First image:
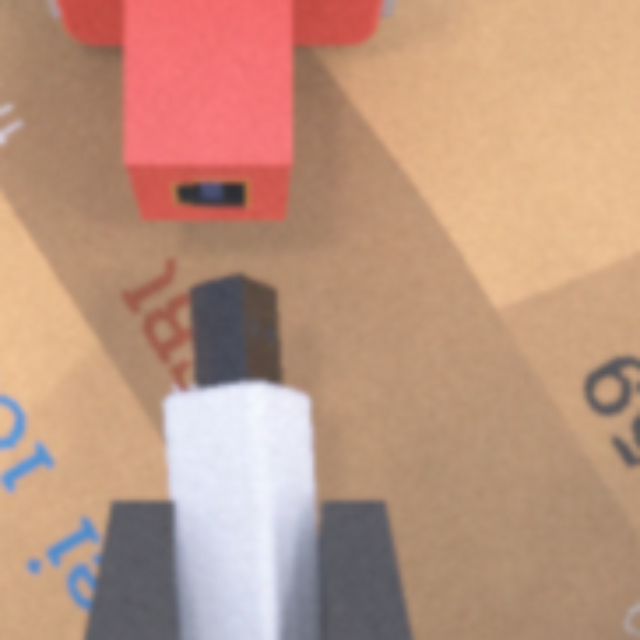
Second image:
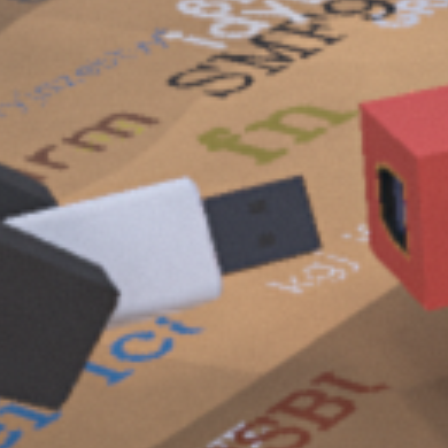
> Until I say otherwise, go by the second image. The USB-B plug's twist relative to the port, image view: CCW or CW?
CCW
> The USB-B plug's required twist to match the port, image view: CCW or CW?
CW
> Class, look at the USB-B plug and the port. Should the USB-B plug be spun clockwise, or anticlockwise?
clockwise
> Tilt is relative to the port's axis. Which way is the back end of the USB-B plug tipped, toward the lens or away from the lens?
Toward the lens
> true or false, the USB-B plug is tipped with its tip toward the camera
false
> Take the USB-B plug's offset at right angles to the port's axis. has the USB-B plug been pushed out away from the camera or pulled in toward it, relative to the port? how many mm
pulled in toward the camera, 2.9 mm
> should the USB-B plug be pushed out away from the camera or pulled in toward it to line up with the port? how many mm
pushed out away from the camera, 2.9 mm
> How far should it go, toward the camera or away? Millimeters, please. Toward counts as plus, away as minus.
-2.9 mm
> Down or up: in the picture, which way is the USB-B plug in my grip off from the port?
up
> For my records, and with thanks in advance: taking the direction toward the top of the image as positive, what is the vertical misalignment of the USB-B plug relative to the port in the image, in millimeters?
+0.9 mm
